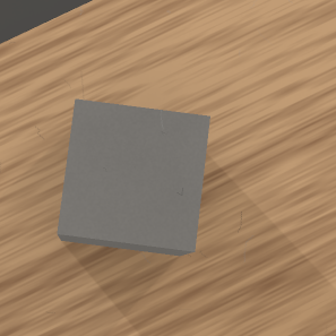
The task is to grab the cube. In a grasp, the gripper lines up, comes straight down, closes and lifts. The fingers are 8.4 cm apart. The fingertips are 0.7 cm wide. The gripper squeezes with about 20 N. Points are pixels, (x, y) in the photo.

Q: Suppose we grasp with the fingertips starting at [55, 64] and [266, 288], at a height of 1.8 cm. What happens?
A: It slips out as the fingers close.
